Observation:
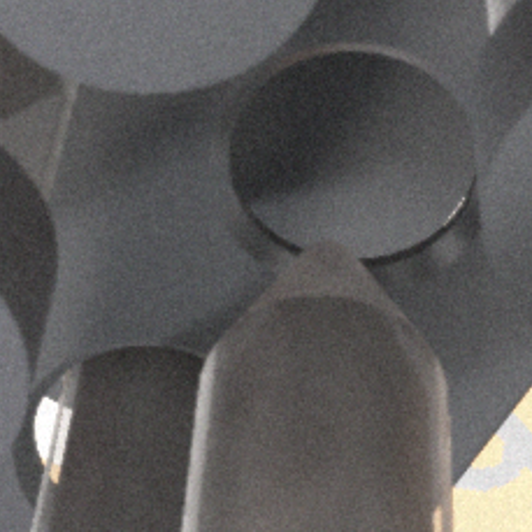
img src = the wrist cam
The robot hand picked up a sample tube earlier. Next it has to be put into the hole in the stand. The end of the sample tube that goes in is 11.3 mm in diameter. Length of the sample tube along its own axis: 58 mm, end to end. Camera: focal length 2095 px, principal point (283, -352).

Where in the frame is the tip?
(327, 264)

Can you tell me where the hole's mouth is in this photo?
(353, 171)

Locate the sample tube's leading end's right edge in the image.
(356, 265)

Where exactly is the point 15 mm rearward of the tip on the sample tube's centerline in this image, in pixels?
(320, 475)

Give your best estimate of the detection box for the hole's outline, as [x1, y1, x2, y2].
[228, 60, 478, 278]

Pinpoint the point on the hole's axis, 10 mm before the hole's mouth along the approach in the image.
(351, 283)

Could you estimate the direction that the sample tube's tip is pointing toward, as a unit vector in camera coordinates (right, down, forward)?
[0.04, -0.33, 0.94]

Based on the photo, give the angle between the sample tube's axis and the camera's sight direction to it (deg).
36°

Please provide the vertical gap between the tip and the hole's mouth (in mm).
8.8 mm

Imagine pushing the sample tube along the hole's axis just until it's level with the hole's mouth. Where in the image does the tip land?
(330, 167)
